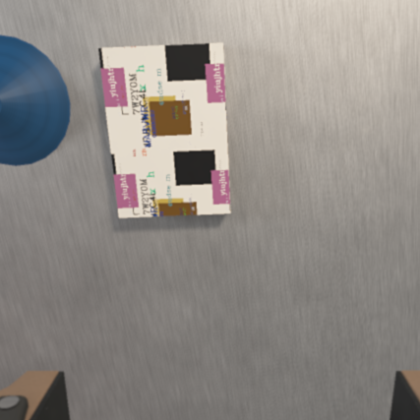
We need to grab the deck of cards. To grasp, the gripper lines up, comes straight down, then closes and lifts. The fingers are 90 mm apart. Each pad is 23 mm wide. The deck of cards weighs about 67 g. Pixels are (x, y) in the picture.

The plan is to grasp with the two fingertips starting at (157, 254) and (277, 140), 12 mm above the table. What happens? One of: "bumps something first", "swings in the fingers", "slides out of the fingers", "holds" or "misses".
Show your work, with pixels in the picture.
Way in: clear.
The fingers overlap it by 4 mm from their tips.
They meet a corner or a slope.
That's too steep for friction to hold.
Answer: slides out of the fingers
